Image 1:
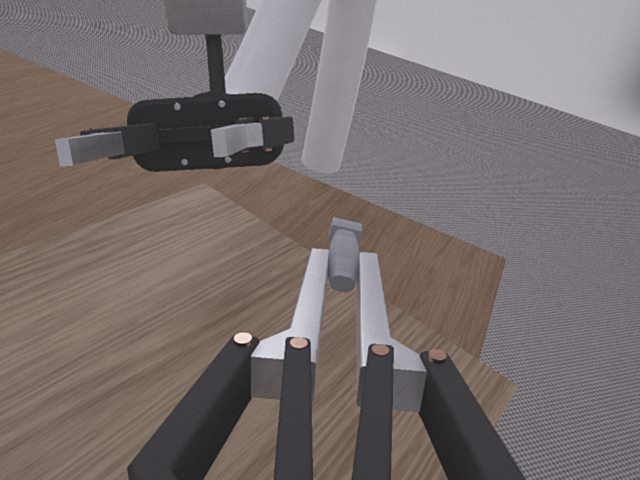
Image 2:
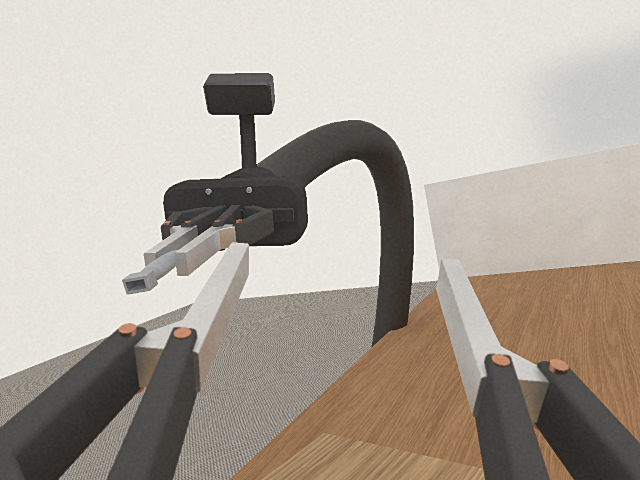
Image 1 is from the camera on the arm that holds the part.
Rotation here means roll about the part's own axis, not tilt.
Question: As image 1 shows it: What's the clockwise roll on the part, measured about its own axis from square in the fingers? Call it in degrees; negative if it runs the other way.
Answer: 9
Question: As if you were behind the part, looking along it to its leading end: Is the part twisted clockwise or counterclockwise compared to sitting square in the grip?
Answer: clockwise
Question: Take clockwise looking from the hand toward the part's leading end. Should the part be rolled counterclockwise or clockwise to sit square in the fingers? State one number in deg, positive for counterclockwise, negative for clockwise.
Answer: 9
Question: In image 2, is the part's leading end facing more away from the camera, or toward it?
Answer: toward
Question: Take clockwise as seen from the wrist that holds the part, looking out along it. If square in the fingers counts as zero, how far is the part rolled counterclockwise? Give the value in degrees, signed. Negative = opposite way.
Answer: -9
